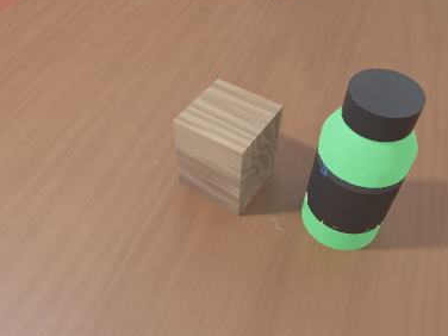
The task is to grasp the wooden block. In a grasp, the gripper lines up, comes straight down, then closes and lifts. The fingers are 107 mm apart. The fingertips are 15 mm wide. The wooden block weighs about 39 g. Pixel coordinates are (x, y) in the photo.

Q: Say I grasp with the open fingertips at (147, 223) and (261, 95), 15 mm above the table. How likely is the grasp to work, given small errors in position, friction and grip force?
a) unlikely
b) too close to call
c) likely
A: c
